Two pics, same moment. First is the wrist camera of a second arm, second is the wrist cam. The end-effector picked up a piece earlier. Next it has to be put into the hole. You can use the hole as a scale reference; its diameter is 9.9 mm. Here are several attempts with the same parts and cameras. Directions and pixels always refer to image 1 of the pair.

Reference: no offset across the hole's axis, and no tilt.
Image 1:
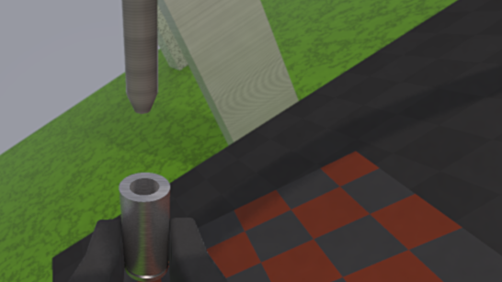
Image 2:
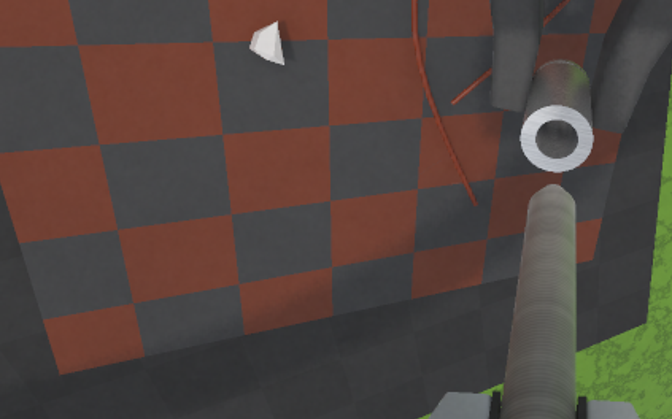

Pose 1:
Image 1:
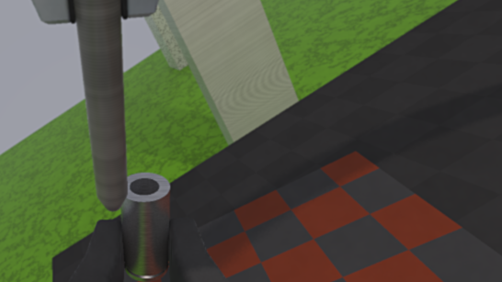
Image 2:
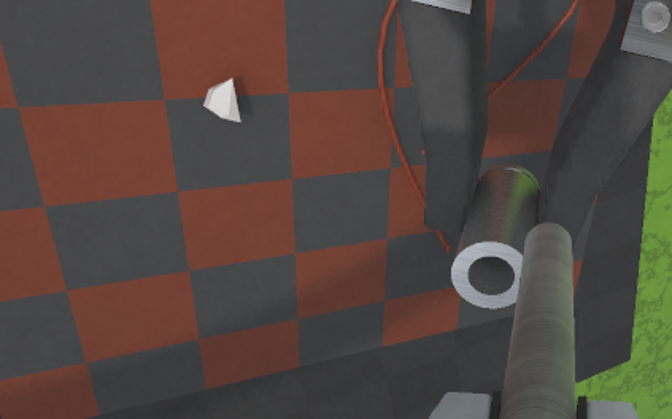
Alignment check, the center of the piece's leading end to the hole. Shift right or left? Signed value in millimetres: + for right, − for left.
10
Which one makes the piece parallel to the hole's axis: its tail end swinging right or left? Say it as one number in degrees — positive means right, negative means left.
-1
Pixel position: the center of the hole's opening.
x=144, y=186
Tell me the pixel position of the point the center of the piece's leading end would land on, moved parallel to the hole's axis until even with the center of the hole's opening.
x=114, y=217

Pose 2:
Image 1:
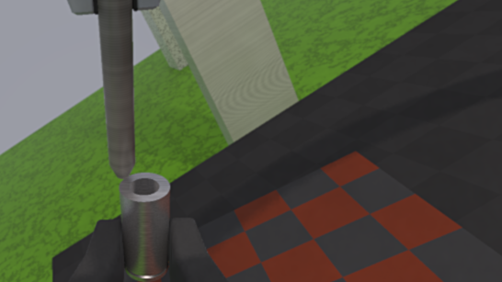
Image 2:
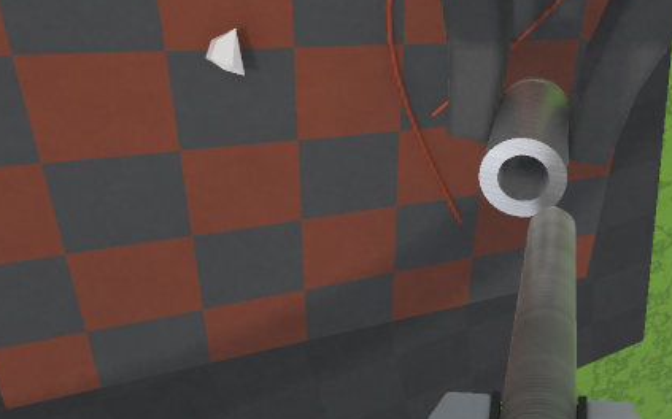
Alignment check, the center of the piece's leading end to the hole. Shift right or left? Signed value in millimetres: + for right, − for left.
7
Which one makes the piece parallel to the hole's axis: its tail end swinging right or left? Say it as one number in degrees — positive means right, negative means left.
-1
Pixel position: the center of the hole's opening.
x=144, y=186
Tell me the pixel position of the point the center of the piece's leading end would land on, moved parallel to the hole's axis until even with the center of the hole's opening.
x=122, y=175

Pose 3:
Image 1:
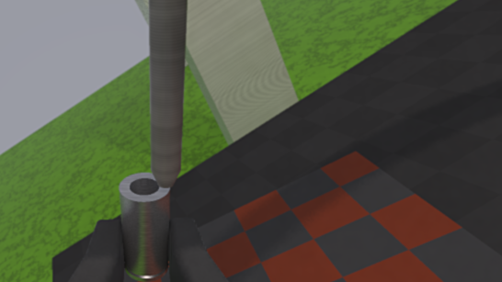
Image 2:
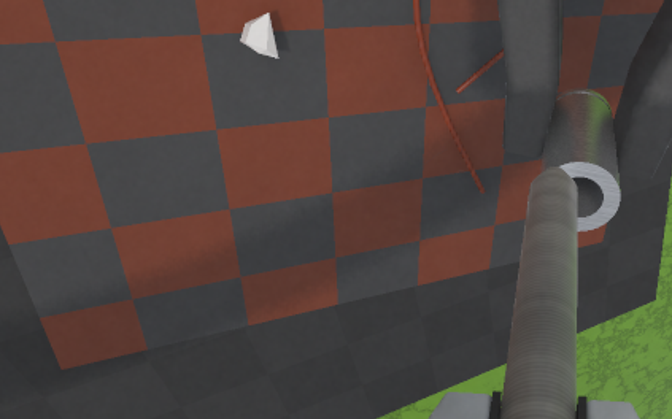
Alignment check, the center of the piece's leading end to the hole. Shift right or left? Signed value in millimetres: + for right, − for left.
-7
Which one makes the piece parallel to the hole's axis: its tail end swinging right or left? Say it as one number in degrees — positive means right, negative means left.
0
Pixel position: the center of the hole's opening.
x=144, y=186
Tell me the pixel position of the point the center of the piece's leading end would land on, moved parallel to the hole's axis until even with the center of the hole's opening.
x=165, y=198

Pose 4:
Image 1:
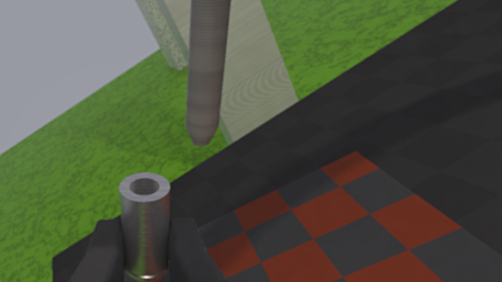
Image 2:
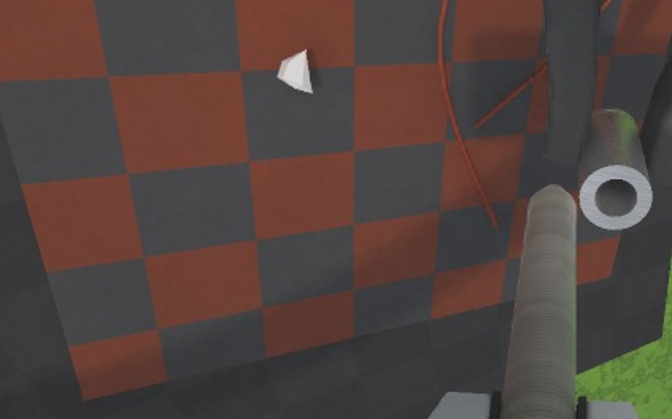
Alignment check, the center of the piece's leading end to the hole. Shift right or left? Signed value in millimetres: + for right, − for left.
-17
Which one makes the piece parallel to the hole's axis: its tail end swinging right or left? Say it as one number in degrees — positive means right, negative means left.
0
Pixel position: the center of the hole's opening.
x=144, y=186
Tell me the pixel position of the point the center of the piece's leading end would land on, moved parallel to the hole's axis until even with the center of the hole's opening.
x=196, y=201

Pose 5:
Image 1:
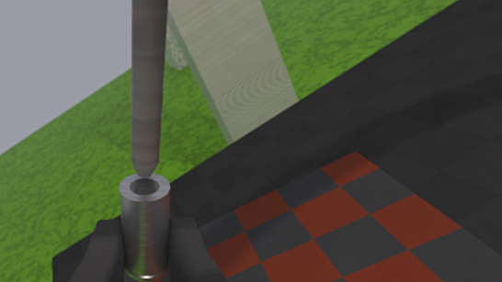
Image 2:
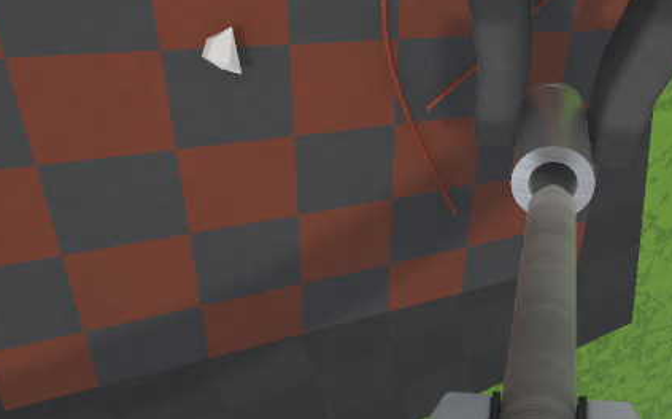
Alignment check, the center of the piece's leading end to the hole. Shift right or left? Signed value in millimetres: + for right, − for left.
0
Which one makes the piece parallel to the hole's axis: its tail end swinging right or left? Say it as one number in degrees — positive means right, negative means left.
-3
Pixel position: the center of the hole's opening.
x=144, y=186
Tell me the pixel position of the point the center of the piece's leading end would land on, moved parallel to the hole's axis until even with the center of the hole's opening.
x=144, y=187
